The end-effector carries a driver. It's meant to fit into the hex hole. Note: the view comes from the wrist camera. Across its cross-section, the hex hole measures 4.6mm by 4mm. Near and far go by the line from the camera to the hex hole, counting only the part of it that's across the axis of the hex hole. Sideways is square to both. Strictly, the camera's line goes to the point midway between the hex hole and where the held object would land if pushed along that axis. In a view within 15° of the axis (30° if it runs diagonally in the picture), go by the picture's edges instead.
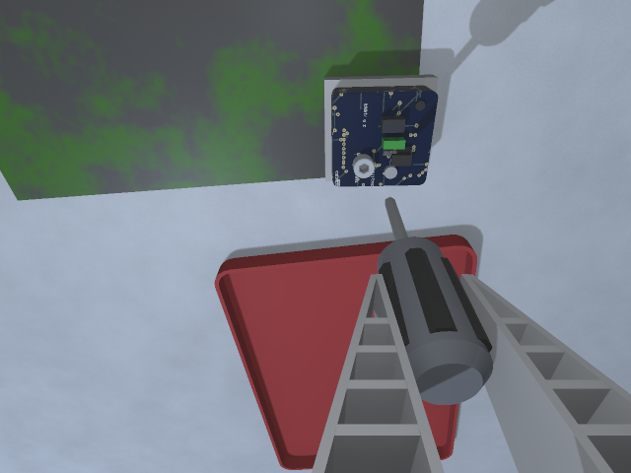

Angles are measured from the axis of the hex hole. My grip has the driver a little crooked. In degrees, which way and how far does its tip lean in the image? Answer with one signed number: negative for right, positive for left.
-2°

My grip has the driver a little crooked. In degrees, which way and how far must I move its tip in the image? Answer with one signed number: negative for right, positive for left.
2°

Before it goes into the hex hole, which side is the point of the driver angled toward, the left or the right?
It's angled toward the right.

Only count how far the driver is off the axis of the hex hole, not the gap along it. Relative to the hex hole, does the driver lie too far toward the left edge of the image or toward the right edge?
It lies too far toward the right edge.

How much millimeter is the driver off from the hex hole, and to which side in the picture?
5.4 mm to the right

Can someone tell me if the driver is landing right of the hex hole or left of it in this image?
It's landing right of it.

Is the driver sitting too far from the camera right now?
Yes

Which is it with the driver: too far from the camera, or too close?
Too far from the camera, 5.8 mm.

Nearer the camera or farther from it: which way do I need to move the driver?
Nearer the camera.
